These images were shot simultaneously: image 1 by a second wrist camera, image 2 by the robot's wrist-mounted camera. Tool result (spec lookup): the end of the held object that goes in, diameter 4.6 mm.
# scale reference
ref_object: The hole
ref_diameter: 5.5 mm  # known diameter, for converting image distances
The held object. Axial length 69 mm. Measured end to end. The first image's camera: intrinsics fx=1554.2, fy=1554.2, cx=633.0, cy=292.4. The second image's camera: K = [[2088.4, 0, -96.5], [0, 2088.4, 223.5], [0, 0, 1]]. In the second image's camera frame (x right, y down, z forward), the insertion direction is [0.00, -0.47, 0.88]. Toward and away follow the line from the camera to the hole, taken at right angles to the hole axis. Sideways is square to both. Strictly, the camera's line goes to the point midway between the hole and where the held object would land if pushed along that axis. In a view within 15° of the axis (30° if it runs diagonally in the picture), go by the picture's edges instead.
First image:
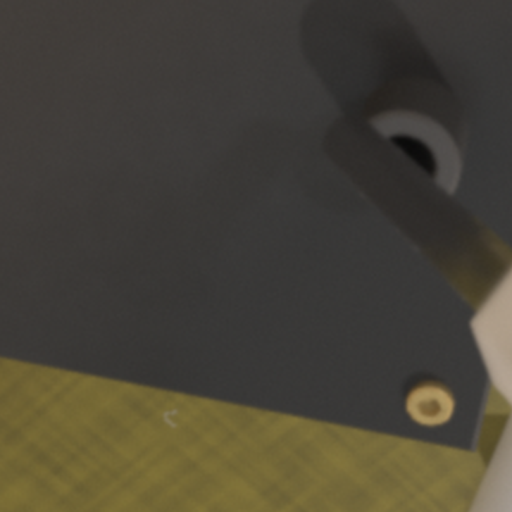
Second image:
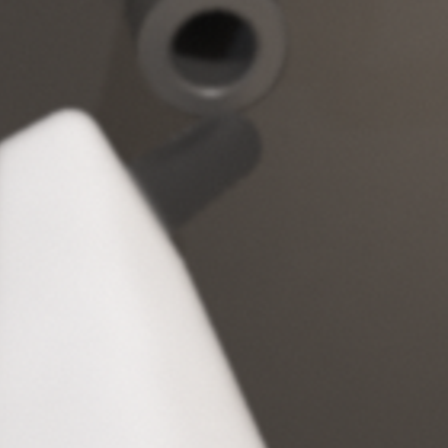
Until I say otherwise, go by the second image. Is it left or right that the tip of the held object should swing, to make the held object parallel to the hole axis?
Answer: Left
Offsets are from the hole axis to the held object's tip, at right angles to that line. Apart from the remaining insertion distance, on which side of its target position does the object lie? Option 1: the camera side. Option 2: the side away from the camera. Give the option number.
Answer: 2
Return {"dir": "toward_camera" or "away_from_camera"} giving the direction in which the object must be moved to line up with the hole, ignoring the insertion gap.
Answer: {"dir": "toward_camera"}
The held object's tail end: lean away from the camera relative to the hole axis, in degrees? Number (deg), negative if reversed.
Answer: -21.6
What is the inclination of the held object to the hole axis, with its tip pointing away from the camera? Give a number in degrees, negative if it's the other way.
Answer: 21.6
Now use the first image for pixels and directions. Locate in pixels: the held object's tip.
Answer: (348, 141)
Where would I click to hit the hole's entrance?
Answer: (403, 165)
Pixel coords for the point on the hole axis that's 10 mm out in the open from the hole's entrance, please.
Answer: (387, 215)
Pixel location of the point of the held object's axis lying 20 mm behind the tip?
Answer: (432, 221)
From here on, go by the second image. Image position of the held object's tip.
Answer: (227, 145)
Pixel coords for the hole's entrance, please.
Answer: (214, 51)
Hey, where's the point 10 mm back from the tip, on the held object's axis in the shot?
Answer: (185, 174)
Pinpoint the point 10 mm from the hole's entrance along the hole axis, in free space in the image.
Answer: (235, 118)
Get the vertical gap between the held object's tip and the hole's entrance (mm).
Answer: 2.9
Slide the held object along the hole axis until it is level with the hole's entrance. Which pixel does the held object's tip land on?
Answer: (221, 125)
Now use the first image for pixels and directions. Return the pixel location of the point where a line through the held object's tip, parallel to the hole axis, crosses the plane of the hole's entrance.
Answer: (354, 127)
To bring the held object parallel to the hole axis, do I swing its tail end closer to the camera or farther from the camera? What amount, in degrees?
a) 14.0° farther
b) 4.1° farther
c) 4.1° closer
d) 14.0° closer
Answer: a
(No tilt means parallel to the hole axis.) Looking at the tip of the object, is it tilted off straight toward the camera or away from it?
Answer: Away
